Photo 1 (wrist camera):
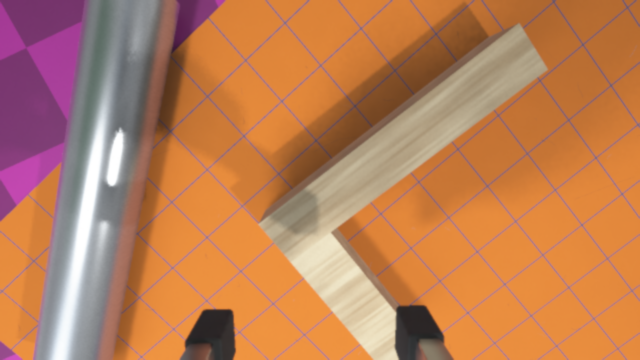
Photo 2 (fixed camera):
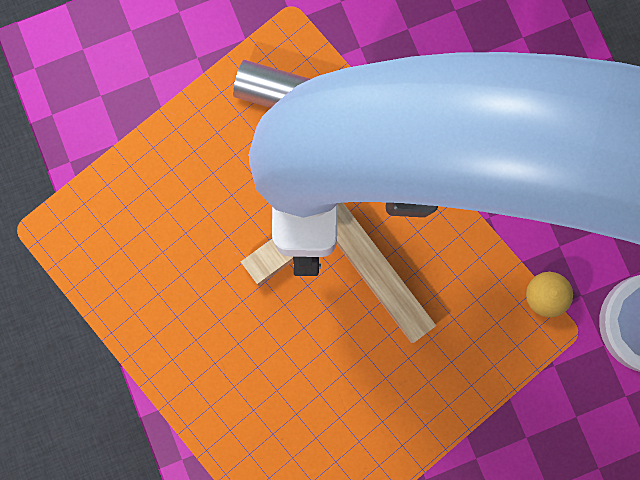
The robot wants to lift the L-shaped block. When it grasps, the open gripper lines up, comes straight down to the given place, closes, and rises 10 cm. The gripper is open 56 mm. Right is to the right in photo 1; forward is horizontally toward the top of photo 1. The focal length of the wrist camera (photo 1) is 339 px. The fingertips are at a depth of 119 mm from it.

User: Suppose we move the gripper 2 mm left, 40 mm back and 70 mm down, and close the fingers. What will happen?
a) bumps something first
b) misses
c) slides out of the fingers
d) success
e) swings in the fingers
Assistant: a

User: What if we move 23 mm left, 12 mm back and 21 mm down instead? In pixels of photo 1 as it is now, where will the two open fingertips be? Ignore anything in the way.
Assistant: (192, 327) and (327, 324)

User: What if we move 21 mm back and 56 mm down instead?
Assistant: (260, 301) and (368, 299)
